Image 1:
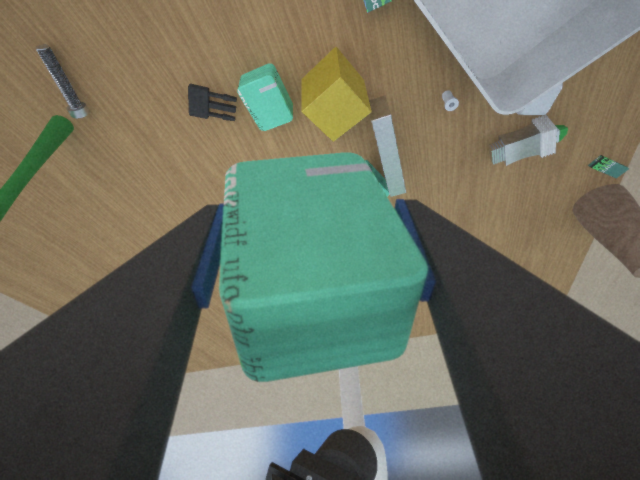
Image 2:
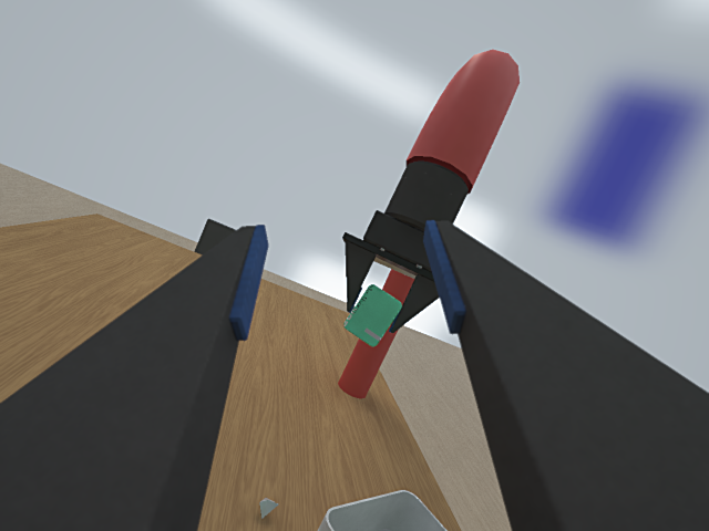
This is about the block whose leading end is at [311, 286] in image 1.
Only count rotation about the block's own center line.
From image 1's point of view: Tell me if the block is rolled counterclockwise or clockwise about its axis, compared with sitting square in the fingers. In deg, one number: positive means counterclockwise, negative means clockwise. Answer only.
8
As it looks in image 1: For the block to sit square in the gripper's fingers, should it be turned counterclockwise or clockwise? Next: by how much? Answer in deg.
clockwise, 8 degrees
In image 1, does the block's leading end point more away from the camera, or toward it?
away
